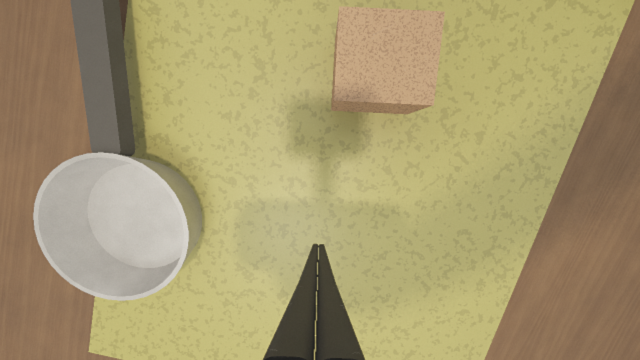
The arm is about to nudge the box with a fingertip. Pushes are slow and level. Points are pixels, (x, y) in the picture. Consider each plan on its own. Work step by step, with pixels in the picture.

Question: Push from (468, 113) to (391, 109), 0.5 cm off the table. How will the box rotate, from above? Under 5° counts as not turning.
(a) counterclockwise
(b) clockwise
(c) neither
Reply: Center of mass: (378, 69)
Looking along the push, its line passes 2.5 cm left of the center of mass.
Pushing on the left turns it clockwise.
Answer: b

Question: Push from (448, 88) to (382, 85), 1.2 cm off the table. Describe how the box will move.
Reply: Center of mass: (378, 69)
Looking along the push, its line passes 0.8 cm left of the center of mass.
Pushing on the left turns it clockwise.
Answer: It slides, and turns clockwise by about 5° (seen from above).
